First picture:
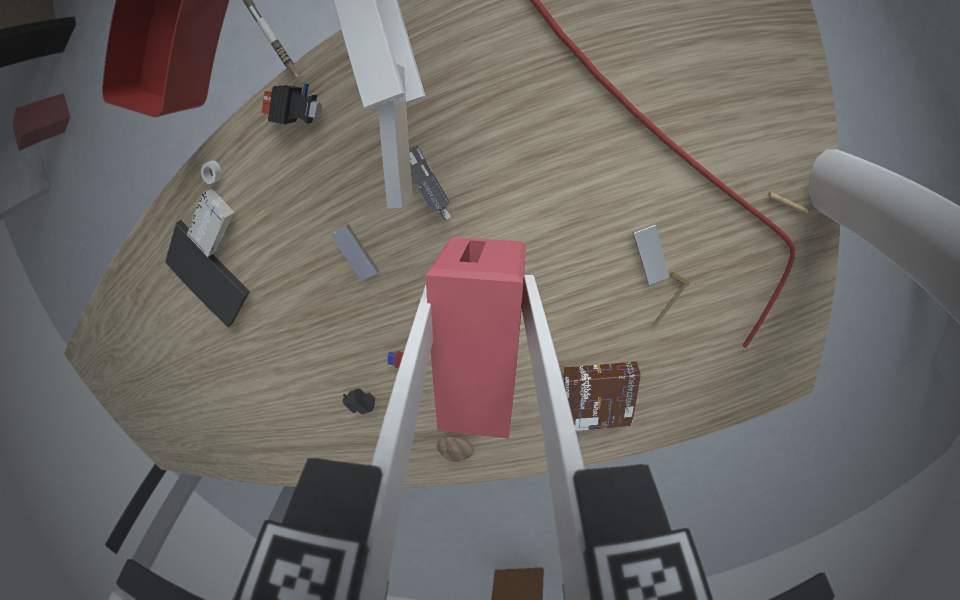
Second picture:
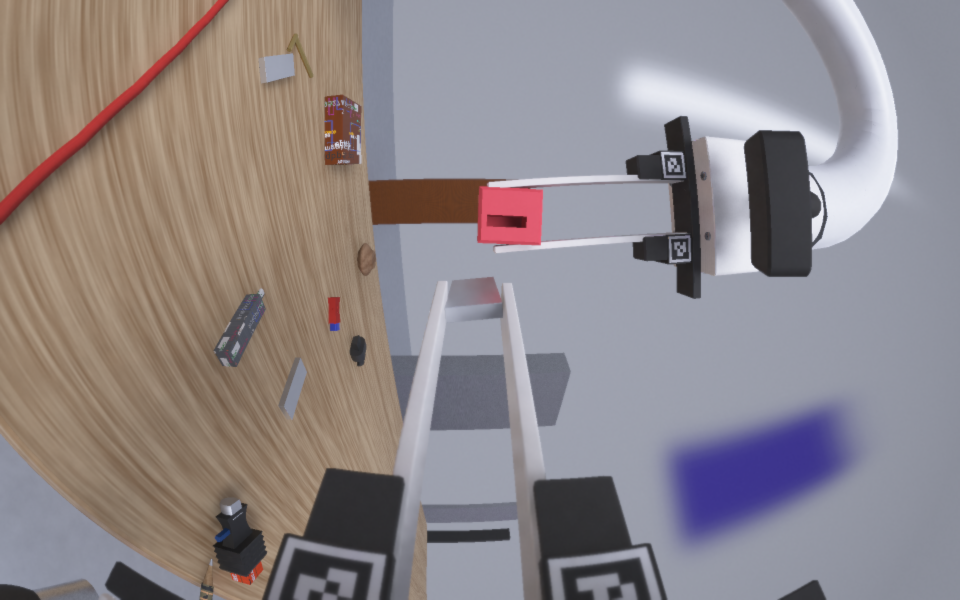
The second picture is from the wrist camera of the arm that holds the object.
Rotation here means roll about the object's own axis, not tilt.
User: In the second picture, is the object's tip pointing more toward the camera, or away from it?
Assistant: away
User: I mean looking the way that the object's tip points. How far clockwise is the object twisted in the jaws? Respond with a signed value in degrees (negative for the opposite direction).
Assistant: -7
